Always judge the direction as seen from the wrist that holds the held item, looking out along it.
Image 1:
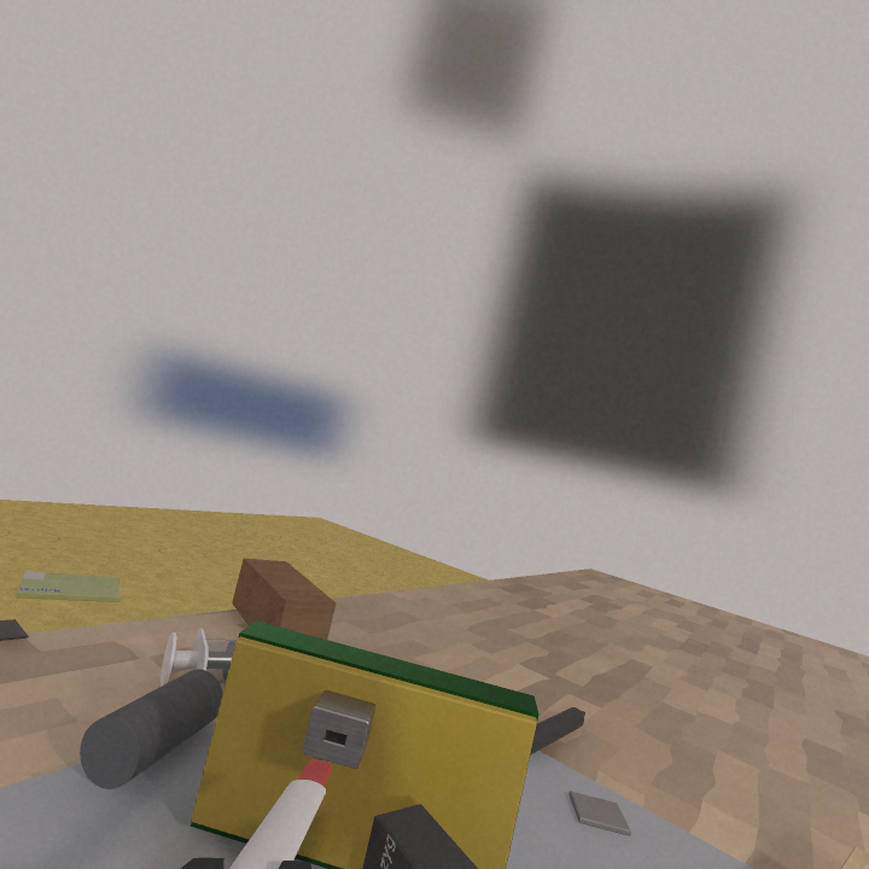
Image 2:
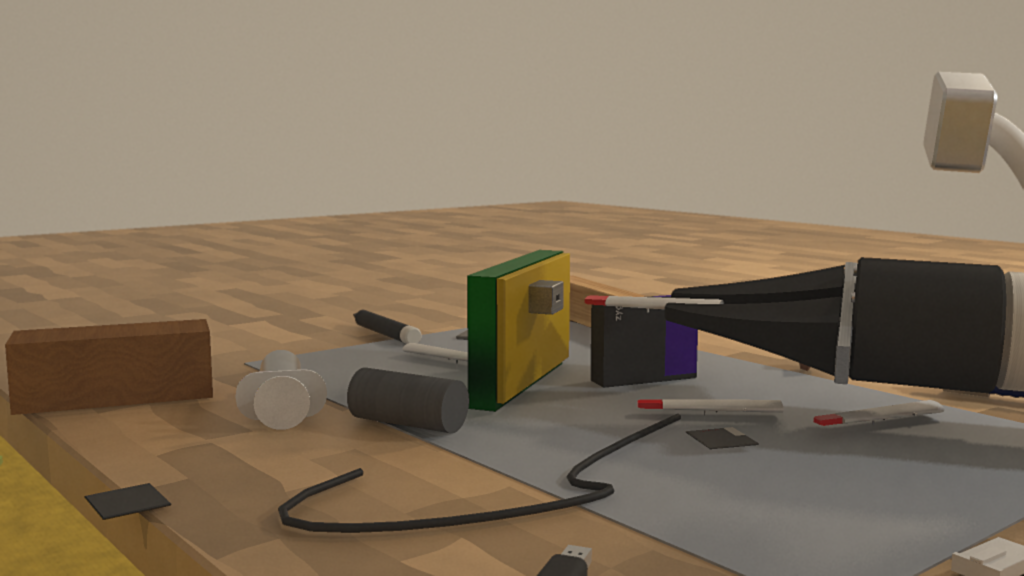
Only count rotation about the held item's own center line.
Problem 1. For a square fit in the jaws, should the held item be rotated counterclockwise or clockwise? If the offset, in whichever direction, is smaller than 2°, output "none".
counterclockwise
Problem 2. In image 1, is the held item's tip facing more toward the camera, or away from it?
away
